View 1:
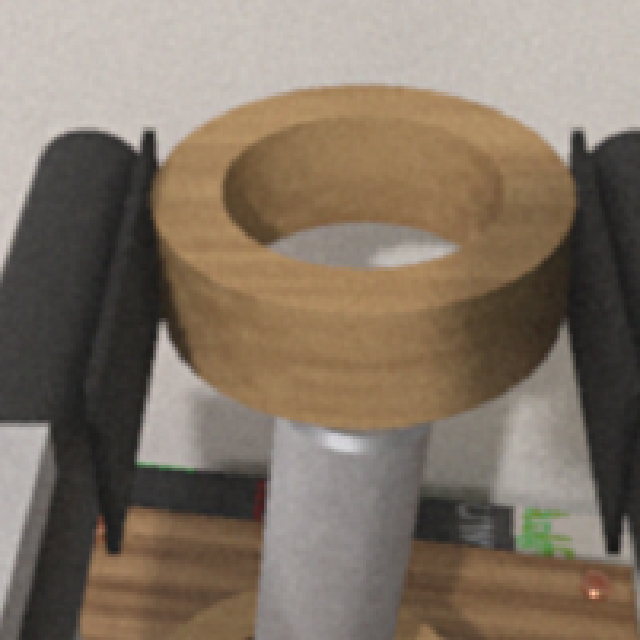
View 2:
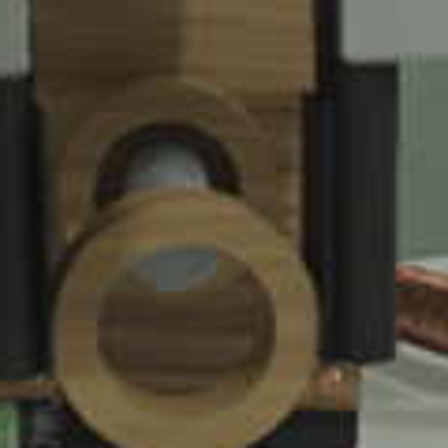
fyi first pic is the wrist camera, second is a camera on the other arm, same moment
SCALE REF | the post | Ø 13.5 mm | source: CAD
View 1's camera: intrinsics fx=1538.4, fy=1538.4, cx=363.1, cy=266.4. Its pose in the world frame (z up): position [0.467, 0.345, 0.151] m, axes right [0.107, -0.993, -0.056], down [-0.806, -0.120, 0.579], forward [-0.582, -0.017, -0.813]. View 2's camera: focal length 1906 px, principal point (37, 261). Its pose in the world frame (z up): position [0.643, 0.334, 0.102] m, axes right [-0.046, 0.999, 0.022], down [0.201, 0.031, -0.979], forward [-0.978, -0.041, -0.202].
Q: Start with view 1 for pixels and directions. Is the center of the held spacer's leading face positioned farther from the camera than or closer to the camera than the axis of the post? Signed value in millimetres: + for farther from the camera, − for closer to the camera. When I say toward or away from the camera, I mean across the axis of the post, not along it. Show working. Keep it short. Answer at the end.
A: Leading end at (363, 297), post at (357, 391)
Gap along the axis ≈ 3.6 mm
Pushed straight on, it lands at (359, 329)
Its miss has a component of 62.0 px farther from the camera
Scale that way ≈ 7.15 px/mm
Offset = 62.0 / 7.15 = 8.7 mm
Answer: +8.7
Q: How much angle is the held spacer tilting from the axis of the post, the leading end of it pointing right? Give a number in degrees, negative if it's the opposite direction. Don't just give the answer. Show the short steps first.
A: Leading end at (363, 297)
10 mm back along its center line: (363, 203)
If it were straight, that would be at (376, 204)
The difference has a component of 12.6 px left
At about 11.71 px/mm, that's 12.6 / 11.71 = 1.1 mm
Its tail end leans asin(1.1 / 10) = 6° that way, so its leading end points right
Answer: +6
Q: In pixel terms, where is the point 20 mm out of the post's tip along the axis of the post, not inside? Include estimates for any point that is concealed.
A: (384, 198)
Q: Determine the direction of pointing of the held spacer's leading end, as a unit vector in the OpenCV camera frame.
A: [0.00, 0.81, 0.58]
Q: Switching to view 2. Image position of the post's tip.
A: (173, 246)
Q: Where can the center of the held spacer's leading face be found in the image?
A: (175, 312)
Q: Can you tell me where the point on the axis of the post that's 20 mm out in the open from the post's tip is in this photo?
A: (177, 276)
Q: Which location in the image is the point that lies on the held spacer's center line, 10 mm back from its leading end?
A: (184, 329)
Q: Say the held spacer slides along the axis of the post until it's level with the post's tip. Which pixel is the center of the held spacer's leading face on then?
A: (174, 306)
